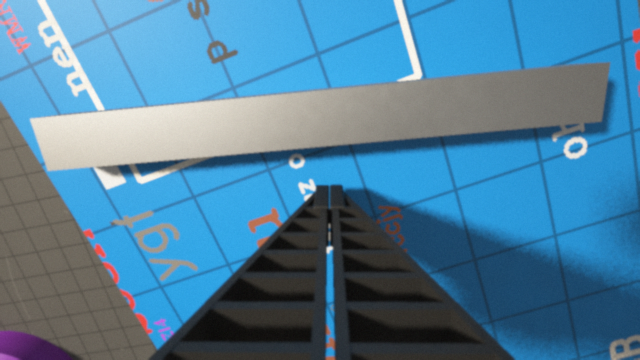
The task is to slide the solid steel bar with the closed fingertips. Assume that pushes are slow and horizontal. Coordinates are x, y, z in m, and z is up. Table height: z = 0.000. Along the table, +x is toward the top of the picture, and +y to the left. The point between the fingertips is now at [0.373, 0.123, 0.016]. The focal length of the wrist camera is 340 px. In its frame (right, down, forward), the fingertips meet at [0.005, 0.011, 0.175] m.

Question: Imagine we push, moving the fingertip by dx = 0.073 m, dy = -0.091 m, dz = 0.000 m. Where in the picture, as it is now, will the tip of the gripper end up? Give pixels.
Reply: [534, 50]

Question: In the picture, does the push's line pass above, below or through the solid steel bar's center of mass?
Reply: Below it

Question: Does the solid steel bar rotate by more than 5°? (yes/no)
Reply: yes

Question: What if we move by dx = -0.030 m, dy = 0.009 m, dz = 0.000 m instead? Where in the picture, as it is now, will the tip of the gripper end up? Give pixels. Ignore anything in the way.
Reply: [311, 253]
